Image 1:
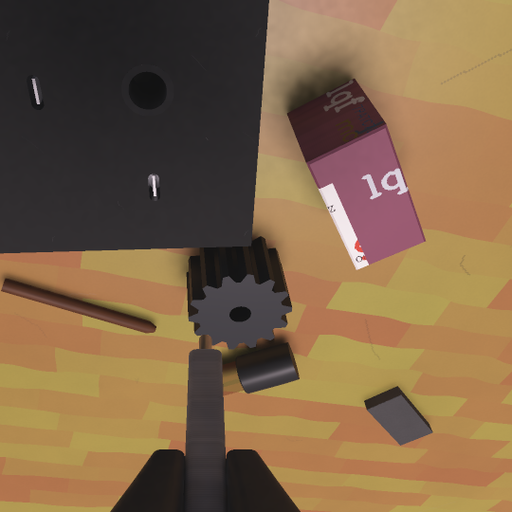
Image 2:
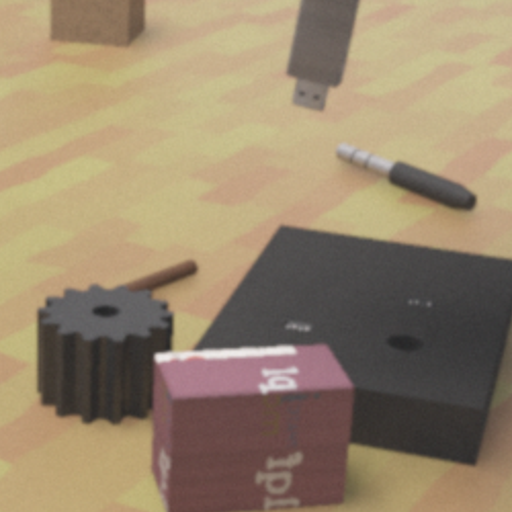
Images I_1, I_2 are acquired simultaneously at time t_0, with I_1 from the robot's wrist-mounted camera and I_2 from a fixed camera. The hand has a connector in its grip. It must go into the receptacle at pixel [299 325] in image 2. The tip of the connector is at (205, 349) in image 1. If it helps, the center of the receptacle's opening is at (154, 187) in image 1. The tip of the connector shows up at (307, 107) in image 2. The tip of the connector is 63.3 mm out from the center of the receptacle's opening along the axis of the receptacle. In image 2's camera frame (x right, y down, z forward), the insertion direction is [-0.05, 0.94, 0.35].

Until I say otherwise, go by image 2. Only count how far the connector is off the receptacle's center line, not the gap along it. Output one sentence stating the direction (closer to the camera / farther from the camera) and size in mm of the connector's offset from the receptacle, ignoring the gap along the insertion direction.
The connector is 11.3 mm closer to the camera.

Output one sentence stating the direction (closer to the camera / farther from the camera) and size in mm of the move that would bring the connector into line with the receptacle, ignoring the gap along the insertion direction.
Move it 11.3 mm farther from the camera.

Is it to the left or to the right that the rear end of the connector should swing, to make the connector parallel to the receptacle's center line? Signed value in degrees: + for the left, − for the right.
7.7

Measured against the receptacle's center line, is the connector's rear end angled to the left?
no

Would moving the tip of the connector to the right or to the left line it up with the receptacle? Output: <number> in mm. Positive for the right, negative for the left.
1.9

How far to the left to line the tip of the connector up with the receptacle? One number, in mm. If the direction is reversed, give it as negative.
-1.9

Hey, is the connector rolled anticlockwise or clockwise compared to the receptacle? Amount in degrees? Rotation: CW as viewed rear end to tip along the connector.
0.0°
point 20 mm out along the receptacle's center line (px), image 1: (152, 227)
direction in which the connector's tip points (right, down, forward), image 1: [0.00, -0.55, 0.83]
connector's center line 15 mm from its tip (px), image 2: (320, 47)
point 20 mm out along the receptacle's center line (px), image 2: (304, 255)
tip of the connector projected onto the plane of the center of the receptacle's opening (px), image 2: (290, 343)
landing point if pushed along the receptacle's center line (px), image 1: (193, 185)

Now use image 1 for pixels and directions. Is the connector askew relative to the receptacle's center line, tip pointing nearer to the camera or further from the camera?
further
